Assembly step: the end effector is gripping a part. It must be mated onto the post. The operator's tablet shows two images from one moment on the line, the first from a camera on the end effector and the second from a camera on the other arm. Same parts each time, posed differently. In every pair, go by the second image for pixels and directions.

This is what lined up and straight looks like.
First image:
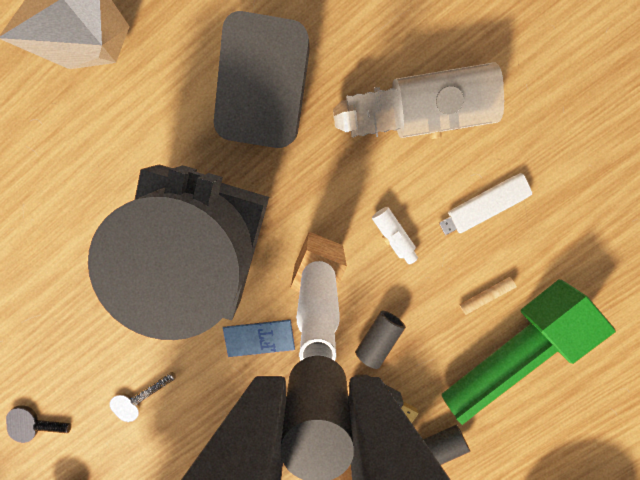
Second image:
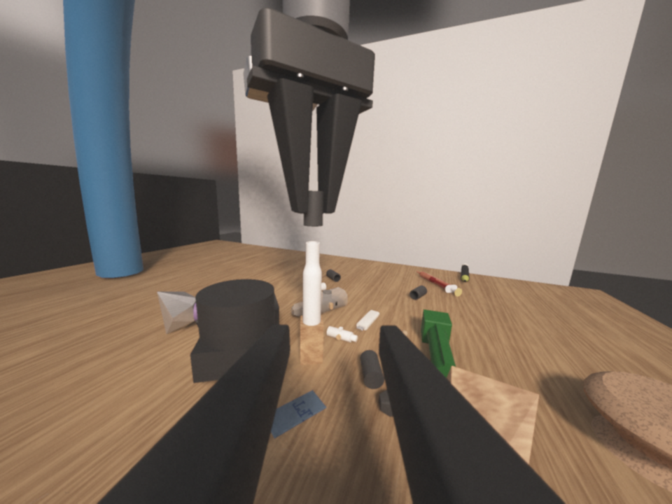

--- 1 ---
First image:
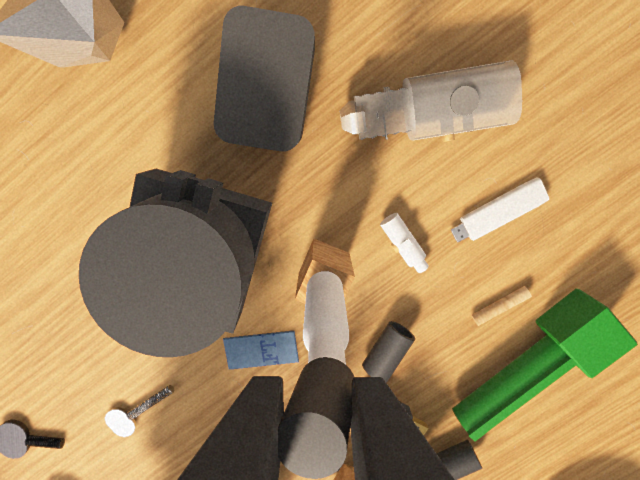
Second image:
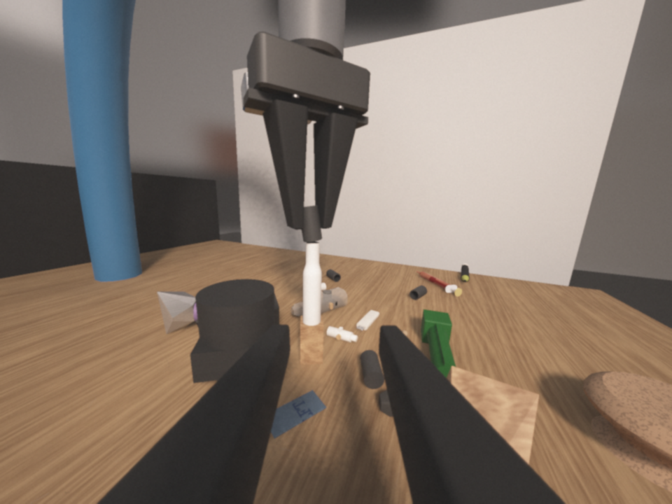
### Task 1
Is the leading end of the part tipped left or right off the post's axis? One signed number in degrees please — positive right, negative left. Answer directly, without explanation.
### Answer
+10
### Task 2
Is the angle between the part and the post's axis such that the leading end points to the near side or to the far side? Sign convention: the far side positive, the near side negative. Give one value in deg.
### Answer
0
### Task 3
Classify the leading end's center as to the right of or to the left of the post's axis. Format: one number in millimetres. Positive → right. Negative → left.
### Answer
0
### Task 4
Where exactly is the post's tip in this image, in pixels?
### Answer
[312, 242]
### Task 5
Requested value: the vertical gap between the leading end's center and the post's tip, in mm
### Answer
2 mm

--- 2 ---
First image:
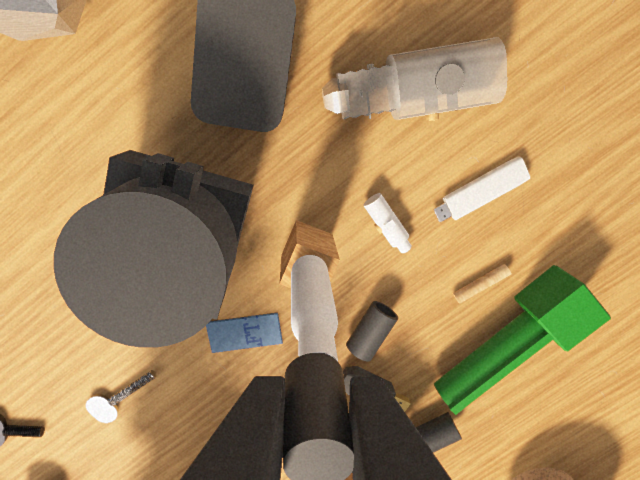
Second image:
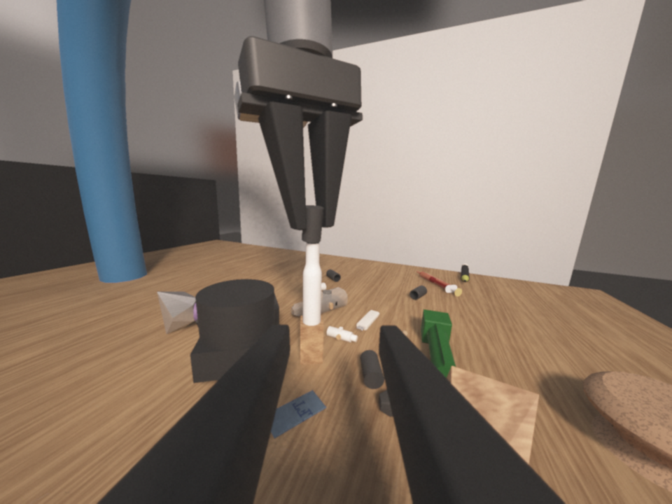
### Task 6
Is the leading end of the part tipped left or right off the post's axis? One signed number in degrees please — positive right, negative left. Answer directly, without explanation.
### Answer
-3
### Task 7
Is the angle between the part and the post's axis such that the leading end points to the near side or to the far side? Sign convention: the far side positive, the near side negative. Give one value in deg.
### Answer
+8
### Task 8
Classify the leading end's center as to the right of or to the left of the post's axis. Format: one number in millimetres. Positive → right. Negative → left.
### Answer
-1
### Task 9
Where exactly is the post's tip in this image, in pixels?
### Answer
[312, 242]
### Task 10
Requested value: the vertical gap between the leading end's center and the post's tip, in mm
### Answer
2 mm

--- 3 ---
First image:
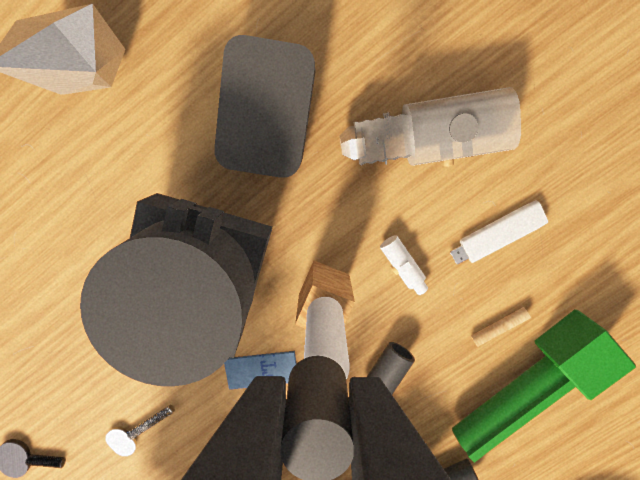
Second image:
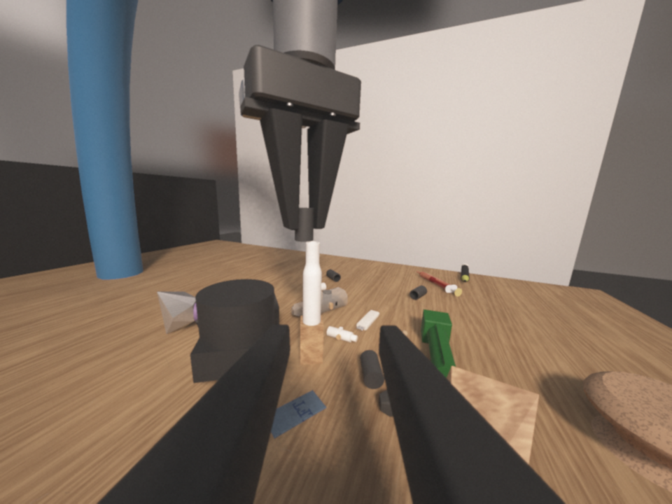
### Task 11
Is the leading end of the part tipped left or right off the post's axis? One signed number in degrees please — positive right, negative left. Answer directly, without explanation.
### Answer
0
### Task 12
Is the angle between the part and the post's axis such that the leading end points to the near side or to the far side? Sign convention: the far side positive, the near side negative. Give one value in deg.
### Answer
0
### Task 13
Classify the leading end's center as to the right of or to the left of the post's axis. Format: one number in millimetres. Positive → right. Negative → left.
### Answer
-7
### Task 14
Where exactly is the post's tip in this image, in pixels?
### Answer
[312, 242]
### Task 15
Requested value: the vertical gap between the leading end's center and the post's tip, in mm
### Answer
0 mm
